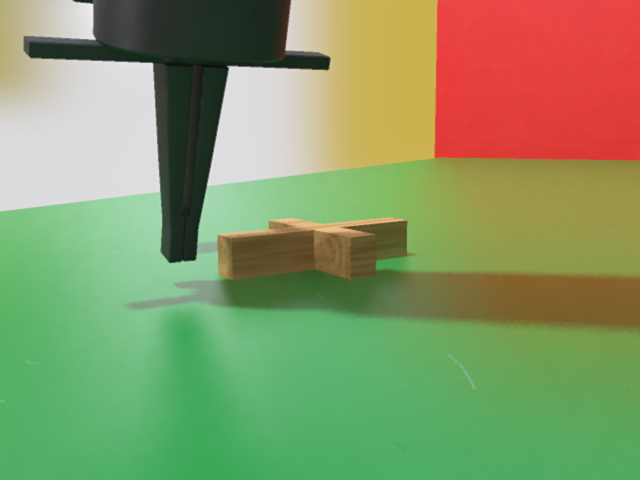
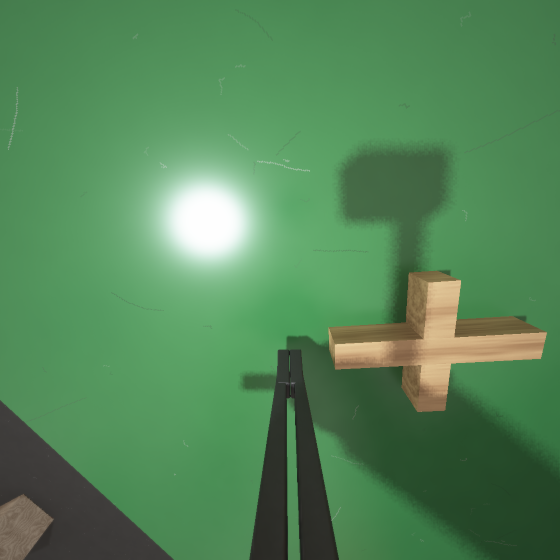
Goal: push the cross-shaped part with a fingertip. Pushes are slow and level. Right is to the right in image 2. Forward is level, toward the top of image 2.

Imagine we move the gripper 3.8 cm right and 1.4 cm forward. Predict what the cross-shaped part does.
It slides, and turns clockwise by about 5° (seen from above).

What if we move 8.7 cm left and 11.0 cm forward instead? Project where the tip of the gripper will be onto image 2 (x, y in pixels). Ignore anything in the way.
[99, 139]

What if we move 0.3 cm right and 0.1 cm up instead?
[295, 357]

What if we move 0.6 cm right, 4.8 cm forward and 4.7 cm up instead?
[312, 308]
